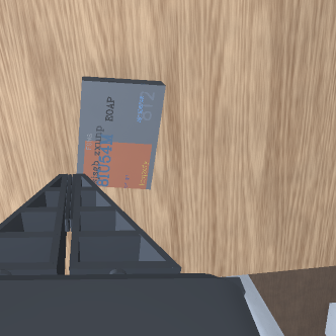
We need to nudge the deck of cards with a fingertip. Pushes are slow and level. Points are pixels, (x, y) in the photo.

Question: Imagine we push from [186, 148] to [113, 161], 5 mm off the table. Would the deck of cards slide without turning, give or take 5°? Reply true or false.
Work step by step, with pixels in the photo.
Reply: In the photo, it goes mostly left.
The center of mass is at [117, 134].
The push's line passes below the center of mass.
Pushing left, below the center of mass, turns it clockwise.
Answer: false
